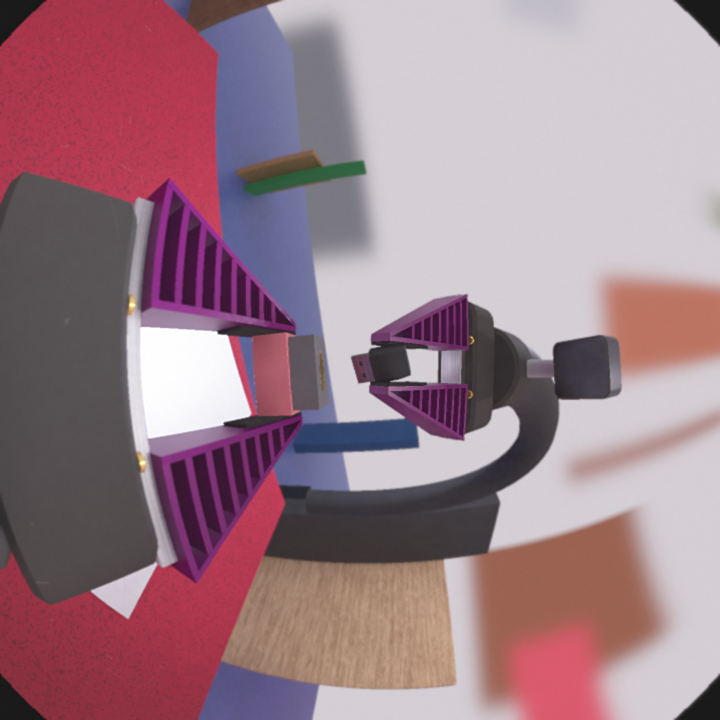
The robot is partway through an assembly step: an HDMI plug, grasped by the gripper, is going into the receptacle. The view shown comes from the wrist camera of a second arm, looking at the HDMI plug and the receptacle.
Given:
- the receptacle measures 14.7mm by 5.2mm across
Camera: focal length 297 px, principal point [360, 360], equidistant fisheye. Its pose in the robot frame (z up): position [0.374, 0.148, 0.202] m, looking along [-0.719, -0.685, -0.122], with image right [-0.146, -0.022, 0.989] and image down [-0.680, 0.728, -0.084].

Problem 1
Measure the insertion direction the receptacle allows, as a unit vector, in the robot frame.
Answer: [0.02, 0.01, -1.00]
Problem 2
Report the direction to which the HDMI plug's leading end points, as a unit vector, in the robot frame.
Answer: [-0.17, -0.03, -0.99]
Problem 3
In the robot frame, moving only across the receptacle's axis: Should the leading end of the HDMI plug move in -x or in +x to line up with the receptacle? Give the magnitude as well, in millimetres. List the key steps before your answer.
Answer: Move down in the image ≈ 0.1 mm, along [-0.67, 0.74, -0.01]
Move away from the camera ≈ -31.3 mm, along [-0.74, -0.67, -0.02]
x: 0.1 × -0.67 + -31.3 × -0.74 = 23.1 mm
Final answer: +x, 23.1 mm
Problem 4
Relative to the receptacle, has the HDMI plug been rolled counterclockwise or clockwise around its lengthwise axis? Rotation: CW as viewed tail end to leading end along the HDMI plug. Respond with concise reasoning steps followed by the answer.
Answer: Across its leading end, its midline runs from [351, 355] to [358, 381]
Matched to the receptacle, that would run from [352, 354] to [357, 383]
So it's rolled about 22° counterclockwise
Final answer: Counterclockwise
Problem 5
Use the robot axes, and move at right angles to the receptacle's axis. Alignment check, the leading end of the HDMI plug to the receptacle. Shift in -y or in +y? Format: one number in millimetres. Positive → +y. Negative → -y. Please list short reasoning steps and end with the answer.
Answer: Move down in the image ≈ 0.1 mm, along [-0.67, 0.74, -0.01]
Move away from the camera ≈ -31.3 mm, along [-0.74, -0.67, -0.02]
y: 0.1 × 0.74 + -31.3 × -0.67 = 21.0 mm
Final answer: 21.0
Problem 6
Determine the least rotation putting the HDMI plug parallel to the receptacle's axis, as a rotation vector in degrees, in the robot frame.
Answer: [2, -11, 0]
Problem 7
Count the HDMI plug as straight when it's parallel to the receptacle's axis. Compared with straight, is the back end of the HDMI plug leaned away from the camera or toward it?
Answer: Toward the camera
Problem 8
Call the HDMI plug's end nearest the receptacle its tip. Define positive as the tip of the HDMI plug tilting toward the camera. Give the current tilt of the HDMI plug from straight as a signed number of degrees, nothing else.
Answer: -10
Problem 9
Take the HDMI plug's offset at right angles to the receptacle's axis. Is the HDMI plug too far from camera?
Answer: Yes
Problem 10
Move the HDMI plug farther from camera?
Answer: No
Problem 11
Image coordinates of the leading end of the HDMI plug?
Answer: [354, 369]
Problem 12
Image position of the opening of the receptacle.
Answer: [321, 371]
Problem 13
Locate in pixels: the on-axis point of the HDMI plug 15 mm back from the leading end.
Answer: [384, 363]
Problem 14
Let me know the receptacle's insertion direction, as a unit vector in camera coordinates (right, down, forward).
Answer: [-0.99, 0.08, 0.10]
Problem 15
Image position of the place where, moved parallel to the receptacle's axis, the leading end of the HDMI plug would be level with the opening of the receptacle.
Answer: [336, 370]
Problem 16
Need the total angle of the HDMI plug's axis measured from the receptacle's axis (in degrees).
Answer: 11 deg
